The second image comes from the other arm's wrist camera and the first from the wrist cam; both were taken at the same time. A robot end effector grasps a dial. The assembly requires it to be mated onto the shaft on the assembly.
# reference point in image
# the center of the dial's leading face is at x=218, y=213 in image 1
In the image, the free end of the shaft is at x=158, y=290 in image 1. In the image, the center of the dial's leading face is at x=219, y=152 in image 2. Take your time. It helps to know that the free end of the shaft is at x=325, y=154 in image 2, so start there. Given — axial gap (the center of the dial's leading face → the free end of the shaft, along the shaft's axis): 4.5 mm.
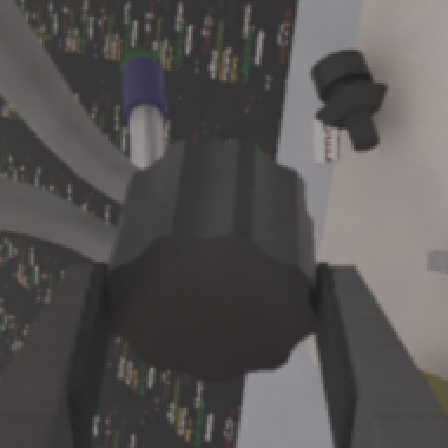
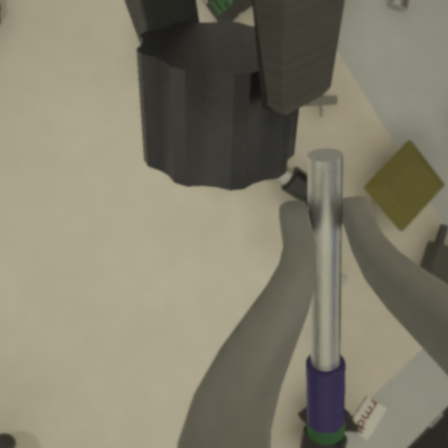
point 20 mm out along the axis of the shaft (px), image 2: x=324, y=67

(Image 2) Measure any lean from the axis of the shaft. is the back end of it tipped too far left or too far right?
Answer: right

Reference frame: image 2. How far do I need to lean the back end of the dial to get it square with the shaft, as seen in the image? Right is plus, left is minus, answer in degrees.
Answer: -7°

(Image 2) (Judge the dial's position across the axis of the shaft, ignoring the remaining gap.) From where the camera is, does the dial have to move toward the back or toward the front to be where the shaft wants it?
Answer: back
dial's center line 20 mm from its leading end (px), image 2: x=221, y=62

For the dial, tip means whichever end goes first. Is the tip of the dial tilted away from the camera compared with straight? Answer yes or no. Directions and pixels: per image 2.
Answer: yes

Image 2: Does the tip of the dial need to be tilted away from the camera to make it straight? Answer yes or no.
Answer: no
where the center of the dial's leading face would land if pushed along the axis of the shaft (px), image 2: x=221, y=171
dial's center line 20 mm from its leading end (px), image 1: x=210, y=295
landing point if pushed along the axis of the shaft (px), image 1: x=215, y=198

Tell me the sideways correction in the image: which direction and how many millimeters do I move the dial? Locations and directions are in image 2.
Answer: Right, 24 mm
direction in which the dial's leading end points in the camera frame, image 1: [0.06, -0.64, 0.77]

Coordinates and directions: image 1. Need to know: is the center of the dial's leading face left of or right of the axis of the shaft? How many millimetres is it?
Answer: right, 13 mm

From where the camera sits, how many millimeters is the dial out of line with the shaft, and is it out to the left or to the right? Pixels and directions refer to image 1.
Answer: 13 mm, to the right
